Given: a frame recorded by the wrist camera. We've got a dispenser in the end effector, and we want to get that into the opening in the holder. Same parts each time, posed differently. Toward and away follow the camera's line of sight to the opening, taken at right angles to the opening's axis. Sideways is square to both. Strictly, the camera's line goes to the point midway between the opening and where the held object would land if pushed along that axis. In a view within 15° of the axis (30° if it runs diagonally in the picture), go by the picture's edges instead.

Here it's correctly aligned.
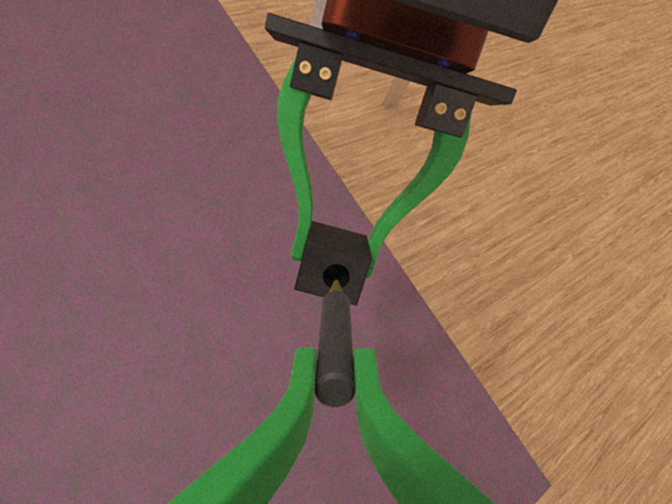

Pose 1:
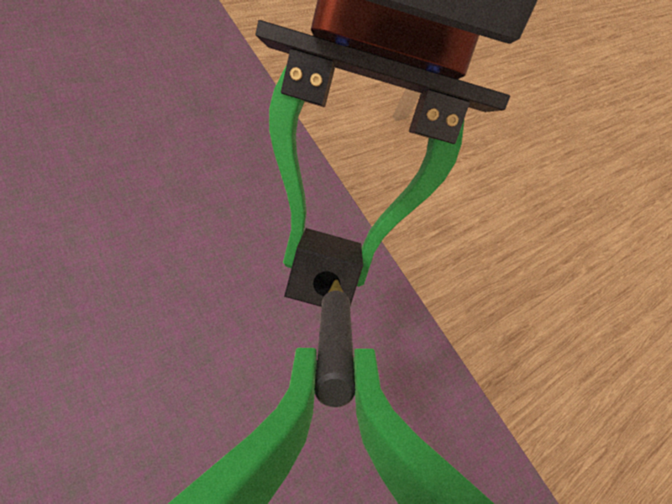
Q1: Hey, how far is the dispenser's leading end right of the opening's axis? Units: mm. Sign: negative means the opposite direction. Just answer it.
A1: 3.8
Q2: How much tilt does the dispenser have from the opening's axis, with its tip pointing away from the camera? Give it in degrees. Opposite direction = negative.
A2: -1
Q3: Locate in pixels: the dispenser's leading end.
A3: (336, 281)
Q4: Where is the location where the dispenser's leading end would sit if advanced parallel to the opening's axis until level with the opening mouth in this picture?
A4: (336, 279)
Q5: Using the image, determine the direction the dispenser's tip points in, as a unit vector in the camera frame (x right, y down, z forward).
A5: [0.01, -0.31, 0.95]

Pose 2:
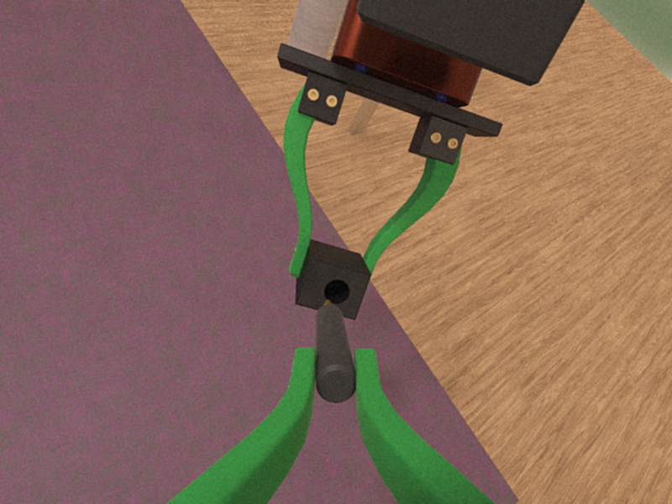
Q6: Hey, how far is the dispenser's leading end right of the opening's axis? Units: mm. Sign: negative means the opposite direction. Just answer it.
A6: -4.7
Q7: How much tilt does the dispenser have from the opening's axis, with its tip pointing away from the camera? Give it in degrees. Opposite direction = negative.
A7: 6
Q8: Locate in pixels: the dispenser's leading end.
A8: (327, 301)
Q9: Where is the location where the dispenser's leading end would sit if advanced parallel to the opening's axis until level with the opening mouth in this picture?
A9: (326, 292)
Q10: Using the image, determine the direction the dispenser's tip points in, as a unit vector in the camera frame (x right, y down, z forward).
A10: [-0.05, -0.17, 0.98]

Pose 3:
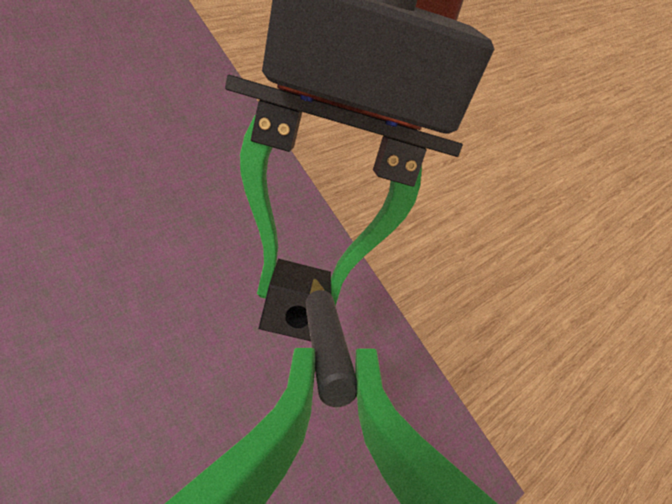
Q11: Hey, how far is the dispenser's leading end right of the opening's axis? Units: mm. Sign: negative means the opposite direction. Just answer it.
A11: 5.4
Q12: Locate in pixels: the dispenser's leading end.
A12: (315, 280)
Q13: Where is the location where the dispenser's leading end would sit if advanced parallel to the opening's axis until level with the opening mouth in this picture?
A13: (315, 271)
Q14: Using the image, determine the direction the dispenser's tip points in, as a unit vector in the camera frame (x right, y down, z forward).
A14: [-0.13, -0.32, 0.94]

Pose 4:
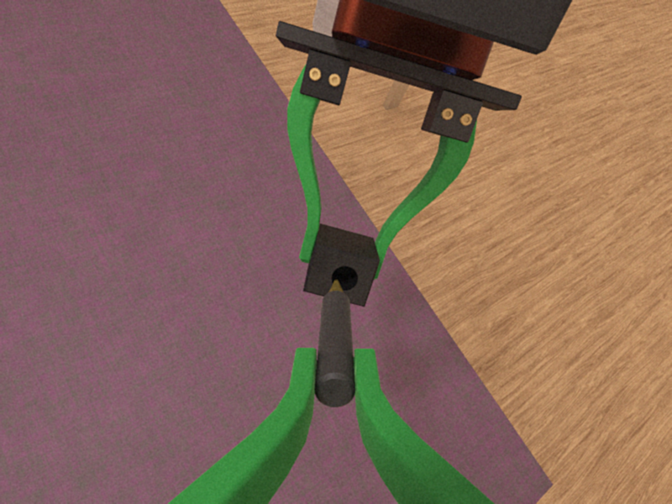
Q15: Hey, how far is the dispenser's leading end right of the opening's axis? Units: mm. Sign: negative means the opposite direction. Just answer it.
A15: -3.6
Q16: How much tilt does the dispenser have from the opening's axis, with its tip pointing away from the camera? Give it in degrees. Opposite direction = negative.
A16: 0
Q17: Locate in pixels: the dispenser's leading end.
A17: (336, 281)
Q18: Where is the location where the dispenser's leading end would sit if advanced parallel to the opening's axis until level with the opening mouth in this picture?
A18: (336, 273)
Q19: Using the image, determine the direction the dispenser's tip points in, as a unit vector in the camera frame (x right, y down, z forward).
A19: [0.01, -0.31, 0.95]

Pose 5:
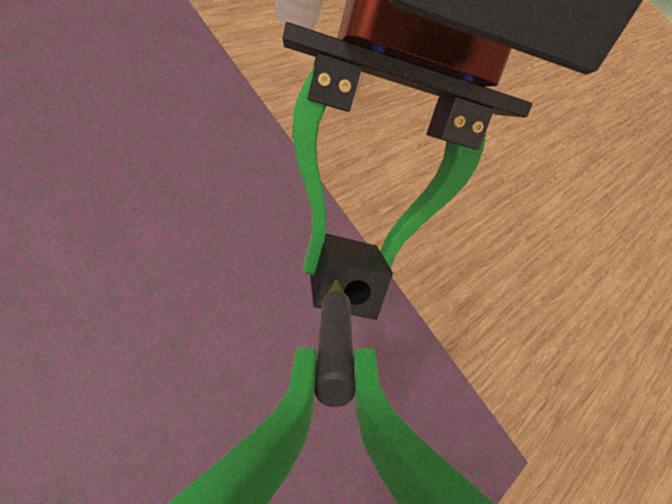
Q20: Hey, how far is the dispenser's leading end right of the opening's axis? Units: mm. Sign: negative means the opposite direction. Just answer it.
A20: -7.0
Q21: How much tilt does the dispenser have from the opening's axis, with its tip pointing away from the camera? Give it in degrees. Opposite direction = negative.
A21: 4
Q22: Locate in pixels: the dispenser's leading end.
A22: (336, 281)
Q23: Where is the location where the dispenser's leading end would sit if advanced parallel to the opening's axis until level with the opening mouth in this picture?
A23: (336, 281)
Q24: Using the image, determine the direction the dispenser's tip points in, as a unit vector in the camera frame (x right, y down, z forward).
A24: [0.01, -0.31, 0.95]

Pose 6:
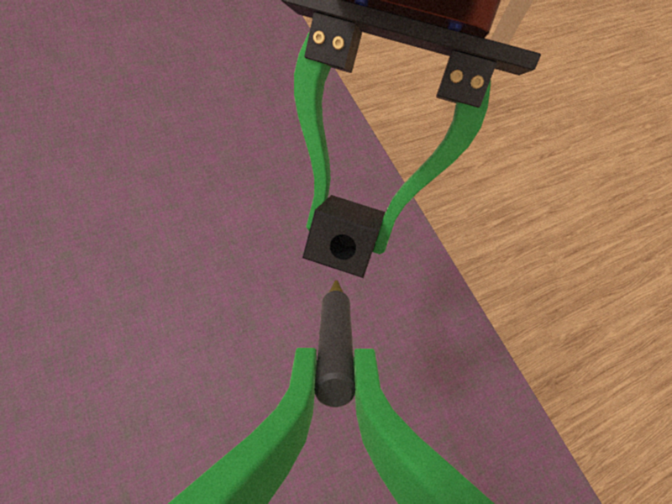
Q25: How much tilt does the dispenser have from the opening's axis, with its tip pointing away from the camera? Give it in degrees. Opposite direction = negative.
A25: 5
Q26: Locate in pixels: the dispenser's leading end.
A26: (336, 281)
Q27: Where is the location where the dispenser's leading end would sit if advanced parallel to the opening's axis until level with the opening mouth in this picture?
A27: (340, 272)
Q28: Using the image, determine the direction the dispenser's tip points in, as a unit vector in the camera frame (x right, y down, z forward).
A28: [0.01, -0.31, 0.95]

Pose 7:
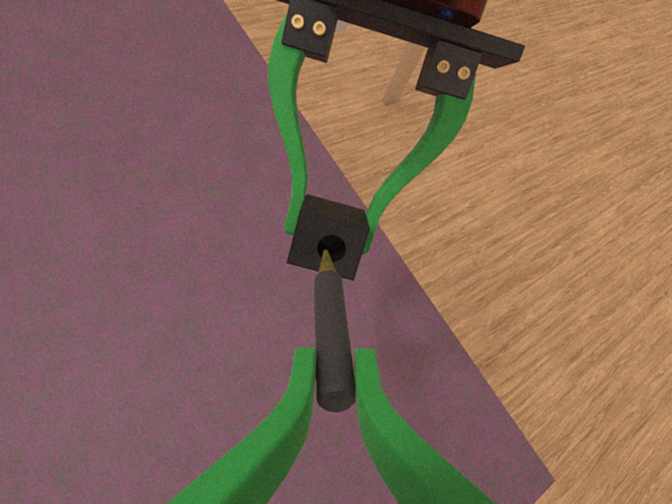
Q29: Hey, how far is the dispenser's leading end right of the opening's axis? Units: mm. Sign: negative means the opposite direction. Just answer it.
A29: -2.2
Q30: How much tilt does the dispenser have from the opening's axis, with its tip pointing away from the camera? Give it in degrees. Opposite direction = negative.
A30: -13
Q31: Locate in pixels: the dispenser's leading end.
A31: (325, 251)
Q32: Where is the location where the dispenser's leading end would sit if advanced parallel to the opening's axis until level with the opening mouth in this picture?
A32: (325, 251)
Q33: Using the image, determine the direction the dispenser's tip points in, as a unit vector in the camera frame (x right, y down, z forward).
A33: [-0.06, -0.52, 0.85]
